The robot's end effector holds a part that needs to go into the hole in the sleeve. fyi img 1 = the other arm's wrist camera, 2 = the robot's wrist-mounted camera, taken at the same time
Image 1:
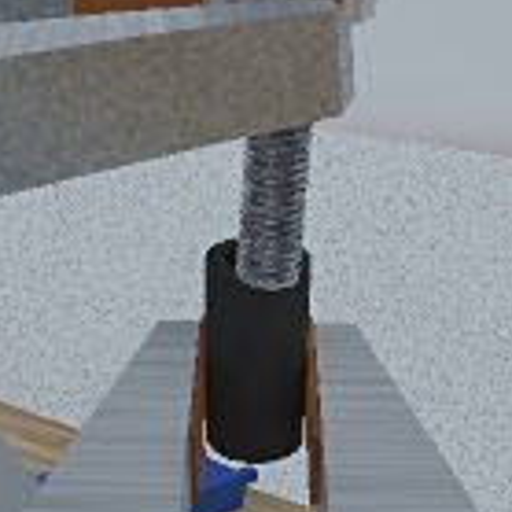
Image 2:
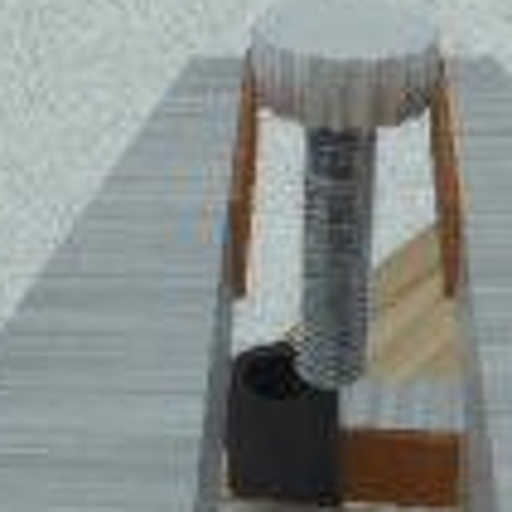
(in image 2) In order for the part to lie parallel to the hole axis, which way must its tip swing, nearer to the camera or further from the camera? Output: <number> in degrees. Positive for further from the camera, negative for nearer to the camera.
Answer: 3
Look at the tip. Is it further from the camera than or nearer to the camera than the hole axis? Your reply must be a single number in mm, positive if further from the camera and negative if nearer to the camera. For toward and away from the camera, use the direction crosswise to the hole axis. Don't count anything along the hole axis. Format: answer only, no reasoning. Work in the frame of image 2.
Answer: 0
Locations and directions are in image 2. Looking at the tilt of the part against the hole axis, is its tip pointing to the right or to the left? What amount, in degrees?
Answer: 2 degrees left
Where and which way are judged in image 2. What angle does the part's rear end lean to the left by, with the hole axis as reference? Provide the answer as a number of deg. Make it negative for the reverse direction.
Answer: -2
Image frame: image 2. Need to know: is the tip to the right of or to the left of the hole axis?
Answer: right
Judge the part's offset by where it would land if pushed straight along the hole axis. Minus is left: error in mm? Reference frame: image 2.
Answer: 6 mm
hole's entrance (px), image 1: (258, 257)
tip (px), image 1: (267, 274)
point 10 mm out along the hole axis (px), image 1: (259, 184)
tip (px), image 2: (332, 370)
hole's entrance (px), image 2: (280, 376)
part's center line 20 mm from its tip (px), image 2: (338, 213)
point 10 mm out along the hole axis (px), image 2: (278, 302)
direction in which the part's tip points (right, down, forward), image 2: [-0.06, 0.94, 0.34]
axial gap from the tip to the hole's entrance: 0 mm
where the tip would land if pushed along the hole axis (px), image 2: (332, 373)
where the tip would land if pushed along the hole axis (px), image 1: (267, 277)
